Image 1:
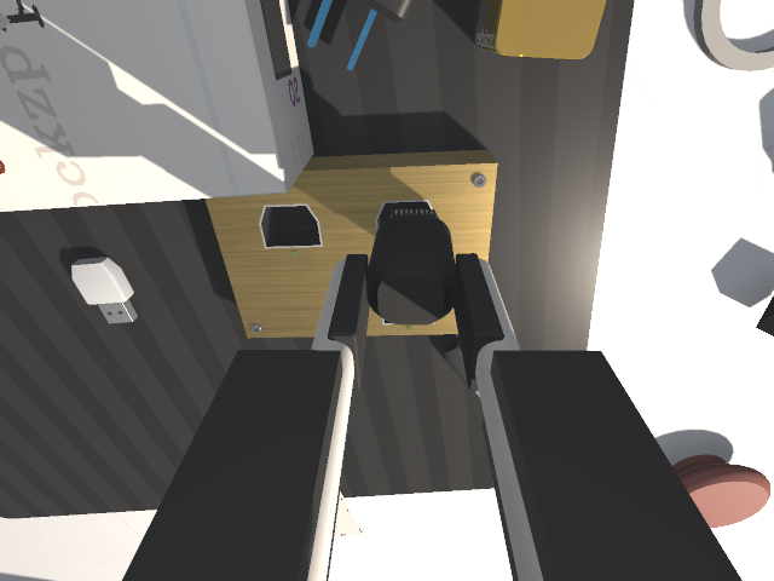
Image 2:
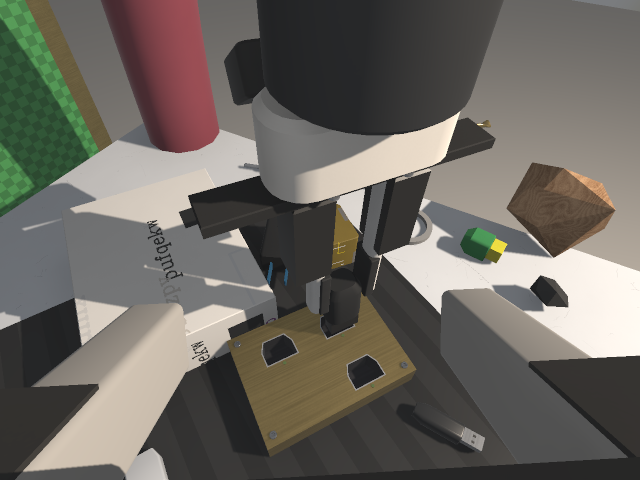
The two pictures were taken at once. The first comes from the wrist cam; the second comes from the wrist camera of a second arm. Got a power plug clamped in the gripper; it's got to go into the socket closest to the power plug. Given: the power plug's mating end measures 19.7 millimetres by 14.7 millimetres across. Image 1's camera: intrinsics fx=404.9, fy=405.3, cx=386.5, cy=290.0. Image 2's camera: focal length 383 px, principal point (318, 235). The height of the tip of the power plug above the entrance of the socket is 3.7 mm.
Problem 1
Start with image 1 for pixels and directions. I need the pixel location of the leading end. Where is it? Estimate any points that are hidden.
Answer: (413, 229)

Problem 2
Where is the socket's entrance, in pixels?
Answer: (406, 222)

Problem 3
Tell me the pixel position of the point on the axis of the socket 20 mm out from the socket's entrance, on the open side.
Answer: (407, 248)

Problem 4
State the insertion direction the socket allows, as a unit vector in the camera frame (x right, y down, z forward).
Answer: [0.03, -0.55, 0.84]

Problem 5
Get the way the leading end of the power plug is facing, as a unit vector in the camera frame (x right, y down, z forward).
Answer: [0.07, -0.52, 0.85]

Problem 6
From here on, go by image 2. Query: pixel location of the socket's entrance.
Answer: (335, 322)

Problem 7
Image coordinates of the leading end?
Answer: (339, 319)

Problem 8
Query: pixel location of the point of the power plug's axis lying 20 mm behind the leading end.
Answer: (339, 303)

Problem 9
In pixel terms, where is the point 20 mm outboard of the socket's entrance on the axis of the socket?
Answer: (336, 307)

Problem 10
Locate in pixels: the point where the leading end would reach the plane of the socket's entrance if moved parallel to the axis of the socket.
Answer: (339, 322)

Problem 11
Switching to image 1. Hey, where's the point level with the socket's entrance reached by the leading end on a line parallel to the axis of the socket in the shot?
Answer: (413, 225)

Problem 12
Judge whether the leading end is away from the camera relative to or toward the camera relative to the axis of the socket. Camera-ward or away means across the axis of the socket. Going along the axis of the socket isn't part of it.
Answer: Away

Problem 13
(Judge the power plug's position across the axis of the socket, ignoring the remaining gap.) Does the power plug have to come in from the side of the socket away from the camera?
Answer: Yes

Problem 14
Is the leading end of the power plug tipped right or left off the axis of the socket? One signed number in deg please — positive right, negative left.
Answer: 2

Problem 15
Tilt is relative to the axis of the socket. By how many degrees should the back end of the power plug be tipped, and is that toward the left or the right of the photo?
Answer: 2°, toward the right.

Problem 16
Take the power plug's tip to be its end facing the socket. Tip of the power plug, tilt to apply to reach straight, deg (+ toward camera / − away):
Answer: 2°

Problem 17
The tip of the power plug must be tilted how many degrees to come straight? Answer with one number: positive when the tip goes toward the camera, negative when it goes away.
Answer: +2°

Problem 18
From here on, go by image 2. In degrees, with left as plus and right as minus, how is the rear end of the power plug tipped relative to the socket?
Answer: +3°

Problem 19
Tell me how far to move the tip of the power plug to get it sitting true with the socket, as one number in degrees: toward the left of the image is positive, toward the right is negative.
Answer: 3°
